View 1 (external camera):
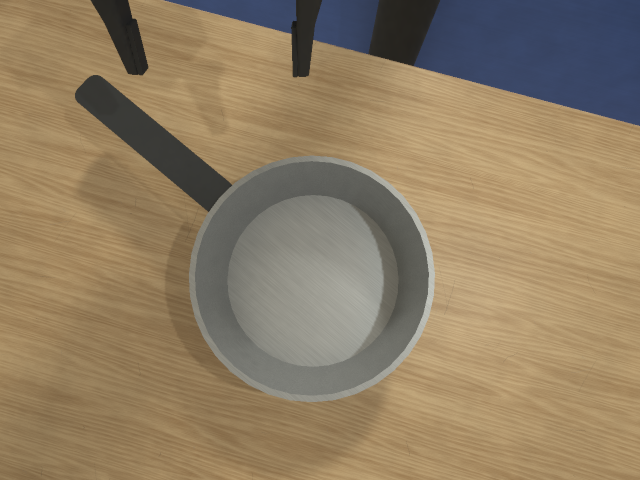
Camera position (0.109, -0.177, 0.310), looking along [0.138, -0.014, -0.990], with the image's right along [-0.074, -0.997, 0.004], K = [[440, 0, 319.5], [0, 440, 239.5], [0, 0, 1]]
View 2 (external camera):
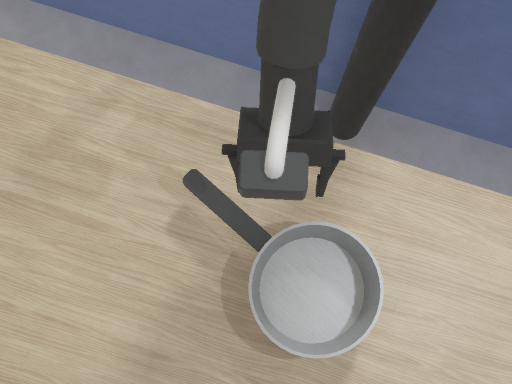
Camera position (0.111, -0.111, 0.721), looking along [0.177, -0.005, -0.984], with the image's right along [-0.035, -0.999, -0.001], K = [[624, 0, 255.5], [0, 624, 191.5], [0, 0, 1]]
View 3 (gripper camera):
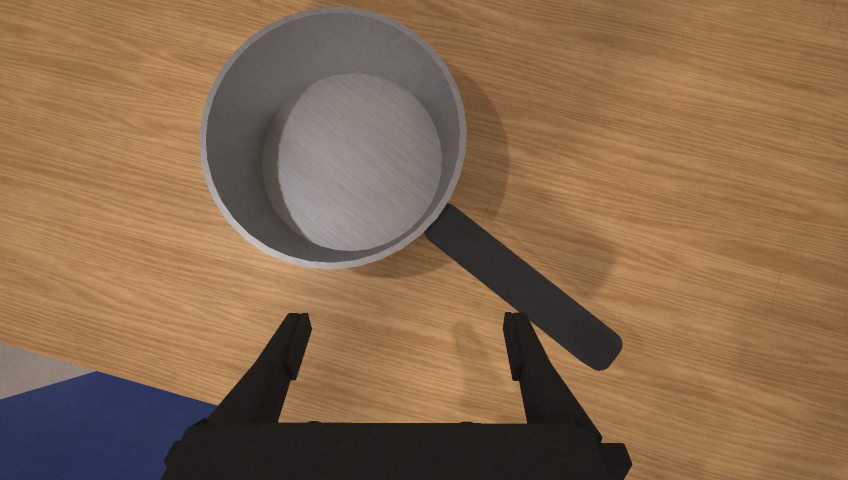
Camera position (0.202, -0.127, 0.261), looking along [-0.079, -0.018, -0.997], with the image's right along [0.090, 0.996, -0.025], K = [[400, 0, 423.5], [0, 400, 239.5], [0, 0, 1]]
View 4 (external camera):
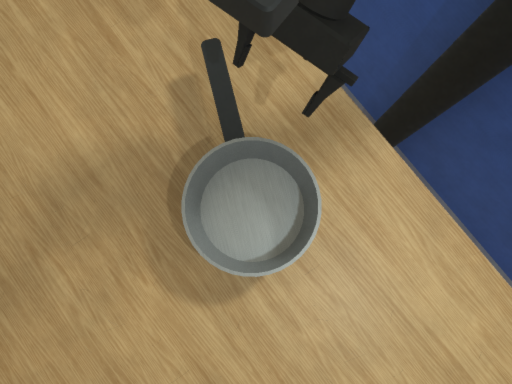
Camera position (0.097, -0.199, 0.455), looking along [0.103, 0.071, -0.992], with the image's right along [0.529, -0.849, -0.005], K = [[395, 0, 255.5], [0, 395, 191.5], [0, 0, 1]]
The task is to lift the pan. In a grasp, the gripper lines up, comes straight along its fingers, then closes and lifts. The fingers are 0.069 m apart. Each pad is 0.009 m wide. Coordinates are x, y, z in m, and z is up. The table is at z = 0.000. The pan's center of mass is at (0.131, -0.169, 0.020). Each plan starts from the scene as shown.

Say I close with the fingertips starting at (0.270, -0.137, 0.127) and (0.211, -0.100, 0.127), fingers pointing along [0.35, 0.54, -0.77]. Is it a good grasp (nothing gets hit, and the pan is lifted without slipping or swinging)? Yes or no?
No

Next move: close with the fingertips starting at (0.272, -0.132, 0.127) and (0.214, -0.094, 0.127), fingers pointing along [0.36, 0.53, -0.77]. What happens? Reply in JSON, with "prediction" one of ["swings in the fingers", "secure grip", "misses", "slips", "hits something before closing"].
{"prediction": "misses"}
